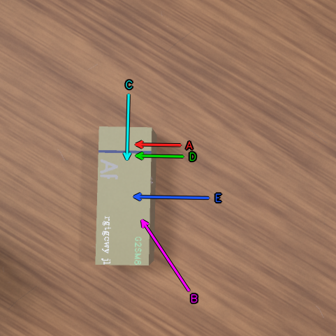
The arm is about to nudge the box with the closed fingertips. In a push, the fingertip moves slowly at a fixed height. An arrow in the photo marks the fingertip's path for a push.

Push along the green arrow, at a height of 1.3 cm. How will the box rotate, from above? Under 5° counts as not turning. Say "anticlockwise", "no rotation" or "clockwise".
anticlockwise
